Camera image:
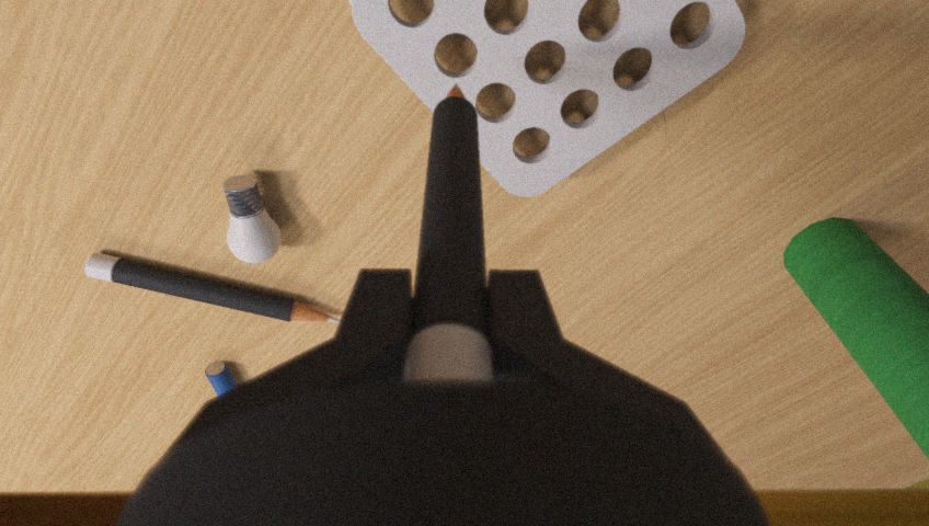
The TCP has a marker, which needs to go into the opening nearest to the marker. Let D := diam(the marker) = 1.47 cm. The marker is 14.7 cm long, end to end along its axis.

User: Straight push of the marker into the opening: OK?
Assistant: Yes. It's lined up and straight, so push it straight in.
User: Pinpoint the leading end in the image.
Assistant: [455, 85]
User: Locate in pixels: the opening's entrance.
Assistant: [456, 56]
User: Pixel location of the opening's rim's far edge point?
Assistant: [455, 78]
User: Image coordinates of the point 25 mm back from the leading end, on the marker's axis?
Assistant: [455, 112]
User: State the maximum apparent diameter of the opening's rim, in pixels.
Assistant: 45 px
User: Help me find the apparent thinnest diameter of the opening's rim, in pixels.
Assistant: 44 px
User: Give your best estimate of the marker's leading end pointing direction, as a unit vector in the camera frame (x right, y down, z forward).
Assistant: [0.00, -0.61, 0.79]
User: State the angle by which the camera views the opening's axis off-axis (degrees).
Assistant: 17°
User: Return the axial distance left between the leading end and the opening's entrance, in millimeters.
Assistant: 38.5 mm
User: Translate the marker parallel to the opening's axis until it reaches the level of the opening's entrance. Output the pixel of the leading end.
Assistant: [456, 53]
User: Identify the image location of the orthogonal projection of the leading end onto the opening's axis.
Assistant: [455, 88]
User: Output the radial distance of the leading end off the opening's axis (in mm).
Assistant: 1.2 mm
